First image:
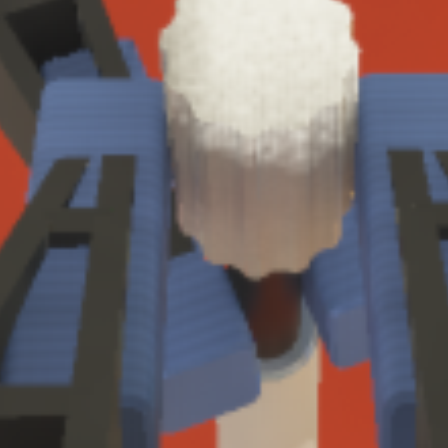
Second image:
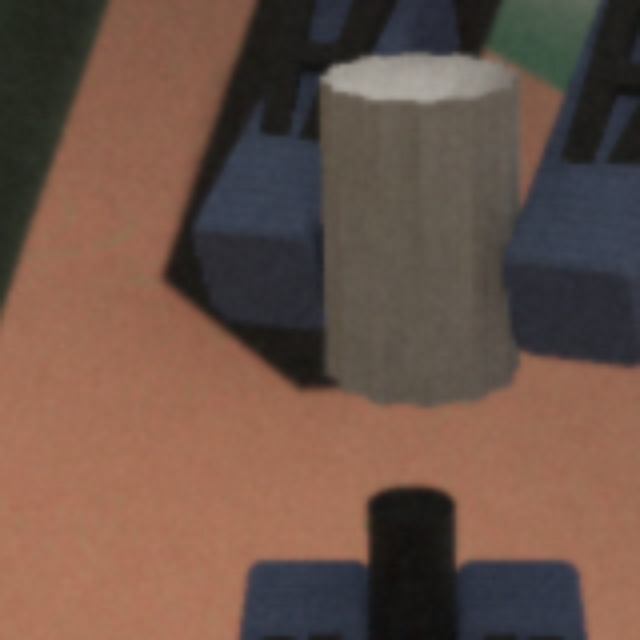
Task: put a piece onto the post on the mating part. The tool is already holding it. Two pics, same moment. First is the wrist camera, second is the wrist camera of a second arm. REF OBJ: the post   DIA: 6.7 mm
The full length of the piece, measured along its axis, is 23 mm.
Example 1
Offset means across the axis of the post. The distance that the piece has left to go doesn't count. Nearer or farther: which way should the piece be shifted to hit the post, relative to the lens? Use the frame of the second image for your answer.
Nearer

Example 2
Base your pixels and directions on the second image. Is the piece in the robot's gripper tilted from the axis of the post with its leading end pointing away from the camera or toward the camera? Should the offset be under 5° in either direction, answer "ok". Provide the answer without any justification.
ok

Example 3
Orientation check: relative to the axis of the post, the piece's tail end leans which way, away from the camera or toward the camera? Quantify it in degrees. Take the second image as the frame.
0°
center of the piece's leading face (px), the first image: x=263, y=193
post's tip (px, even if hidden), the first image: x=261, y=207
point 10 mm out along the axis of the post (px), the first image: x=260, y=151
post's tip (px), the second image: x=410, y=504
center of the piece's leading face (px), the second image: x=422, y=369
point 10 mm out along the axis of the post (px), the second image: x=409, y=380
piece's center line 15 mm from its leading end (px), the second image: x=420, y=178
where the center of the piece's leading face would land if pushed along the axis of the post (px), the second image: x=424, y=485
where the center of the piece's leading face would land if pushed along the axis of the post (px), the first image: x=264, y=245
